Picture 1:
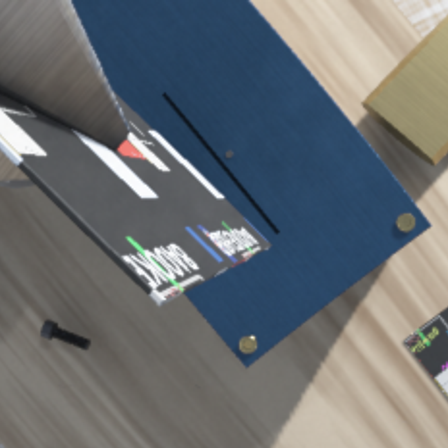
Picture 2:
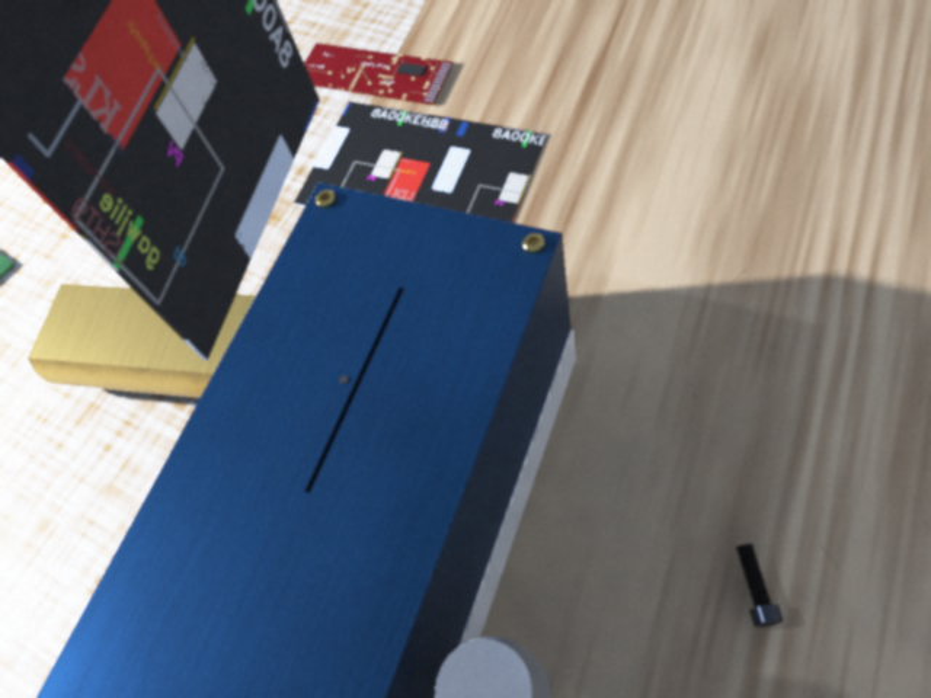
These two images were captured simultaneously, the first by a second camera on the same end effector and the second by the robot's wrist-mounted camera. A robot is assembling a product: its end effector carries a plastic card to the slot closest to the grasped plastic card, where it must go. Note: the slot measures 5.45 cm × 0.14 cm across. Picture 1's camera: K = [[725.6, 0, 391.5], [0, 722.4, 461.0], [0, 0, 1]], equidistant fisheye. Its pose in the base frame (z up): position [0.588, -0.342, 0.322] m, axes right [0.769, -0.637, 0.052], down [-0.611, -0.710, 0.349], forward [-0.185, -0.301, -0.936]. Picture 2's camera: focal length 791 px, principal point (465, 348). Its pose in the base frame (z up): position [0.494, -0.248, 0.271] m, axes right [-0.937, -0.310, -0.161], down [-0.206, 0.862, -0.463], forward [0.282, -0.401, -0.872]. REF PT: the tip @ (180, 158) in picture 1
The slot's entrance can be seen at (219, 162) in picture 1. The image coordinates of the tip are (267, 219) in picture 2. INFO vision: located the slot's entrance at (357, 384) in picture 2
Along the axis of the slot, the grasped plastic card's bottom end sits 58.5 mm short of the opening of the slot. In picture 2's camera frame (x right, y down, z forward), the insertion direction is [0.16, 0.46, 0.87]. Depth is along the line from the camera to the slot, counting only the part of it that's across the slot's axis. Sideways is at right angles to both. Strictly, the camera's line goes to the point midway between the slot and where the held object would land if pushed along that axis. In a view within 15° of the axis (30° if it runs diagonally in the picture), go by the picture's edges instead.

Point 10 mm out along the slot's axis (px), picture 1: (213, 160)
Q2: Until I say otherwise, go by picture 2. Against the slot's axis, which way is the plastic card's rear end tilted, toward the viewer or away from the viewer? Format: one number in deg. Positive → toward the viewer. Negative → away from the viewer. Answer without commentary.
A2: 0
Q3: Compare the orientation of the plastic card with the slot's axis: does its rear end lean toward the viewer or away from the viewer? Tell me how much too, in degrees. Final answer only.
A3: 0°
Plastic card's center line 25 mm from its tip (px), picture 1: (147, 151)
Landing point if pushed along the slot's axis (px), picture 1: (227, 170)
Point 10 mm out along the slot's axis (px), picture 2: (344, 364)
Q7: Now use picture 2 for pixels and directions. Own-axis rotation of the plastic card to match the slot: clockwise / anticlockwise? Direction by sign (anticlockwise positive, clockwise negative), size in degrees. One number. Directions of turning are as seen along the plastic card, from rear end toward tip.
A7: -6
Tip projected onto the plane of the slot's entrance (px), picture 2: (362, 371)
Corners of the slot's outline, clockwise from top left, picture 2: (398, 289), (403, 291), (311, 489), (305, 487)
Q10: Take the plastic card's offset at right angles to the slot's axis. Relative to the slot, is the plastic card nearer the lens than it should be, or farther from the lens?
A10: Farther
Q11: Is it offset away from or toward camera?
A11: Away
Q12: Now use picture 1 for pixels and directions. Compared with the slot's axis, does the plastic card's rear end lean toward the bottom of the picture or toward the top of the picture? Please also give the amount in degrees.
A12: 0°
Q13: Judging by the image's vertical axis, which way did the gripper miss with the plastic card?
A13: Down
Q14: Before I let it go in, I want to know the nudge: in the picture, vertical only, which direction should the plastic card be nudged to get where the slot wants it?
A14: Up
